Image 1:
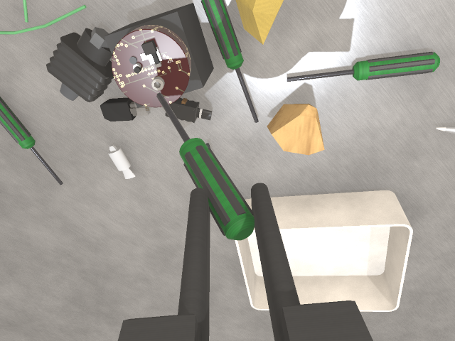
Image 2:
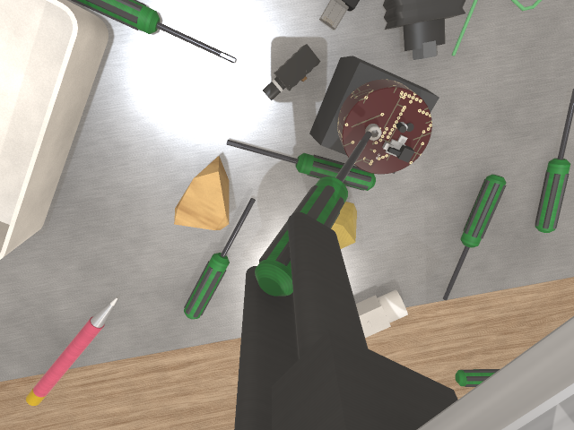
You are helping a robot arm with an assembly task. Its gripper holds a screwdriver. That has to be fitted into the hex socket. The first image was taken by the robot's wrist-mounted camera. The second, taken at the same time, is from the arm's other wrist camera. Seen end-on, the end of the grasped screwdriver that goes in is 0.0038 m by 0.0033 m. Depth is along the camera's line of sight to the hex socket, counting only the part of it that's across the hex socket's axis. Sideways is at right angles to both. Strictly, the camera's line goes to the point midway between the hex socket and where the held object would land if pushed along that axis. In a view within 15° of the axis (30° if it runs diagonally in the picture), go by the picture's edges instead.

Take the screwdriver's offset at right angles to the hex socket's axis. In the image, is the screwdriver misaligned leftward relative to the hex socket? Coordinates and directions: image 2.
Yes

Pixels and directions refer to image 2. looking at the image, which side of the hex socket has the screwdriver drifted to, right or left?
left

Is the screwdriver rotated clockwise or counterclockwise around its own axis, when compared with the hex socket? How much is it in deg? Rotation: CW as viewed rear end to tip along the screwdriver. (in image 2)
Unclear from this view: somewhere between 19 deg clockwise and 14 deg counterclockwise. A closer look or another angle would help.

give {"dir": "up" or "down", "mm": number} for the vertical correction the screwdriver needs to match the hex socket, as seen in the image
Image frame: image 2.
{"dir": "down", "mm": 1.8}

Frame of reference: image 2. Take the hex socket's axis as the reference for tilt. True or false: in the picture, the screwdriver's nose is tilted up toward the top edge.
True

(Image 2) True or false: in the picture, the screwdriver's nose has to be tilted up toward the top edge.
False

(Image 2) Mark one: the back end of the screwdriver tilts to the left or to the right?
left

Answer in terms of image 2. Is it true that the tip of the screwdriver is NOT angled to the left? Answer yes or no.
yes
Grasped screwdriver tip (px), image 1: (159, 95)
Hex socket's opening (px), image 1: (157, 85)
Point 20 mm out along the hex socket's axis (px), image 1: (152, 95)
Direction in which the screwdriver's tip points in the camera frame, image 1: [-0.45, -0.66, 0.60]
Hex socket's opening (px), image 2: (374, 133)
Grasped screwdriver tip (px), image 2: (368, 134)
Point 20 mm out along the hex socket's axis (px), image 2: (383, 147)
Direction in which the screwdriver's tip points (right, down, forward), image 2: [0.43, -0.58, 0.69]
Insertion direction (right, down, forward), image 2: [-0.02, -0.50, 0.87]
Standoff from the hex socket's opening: 5.7 mm
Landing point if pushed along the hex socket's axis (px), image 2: (366, 130)
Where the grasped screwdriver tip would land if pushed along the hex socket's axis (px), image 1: (160, 92)

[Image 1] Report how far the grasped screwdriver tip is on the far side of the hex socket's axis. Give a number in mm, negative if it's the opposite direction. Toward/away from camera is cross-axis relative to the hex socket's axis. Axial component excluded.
3.3

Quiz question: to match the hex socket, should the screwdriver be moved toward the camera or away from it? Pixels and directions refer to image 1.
Toward it
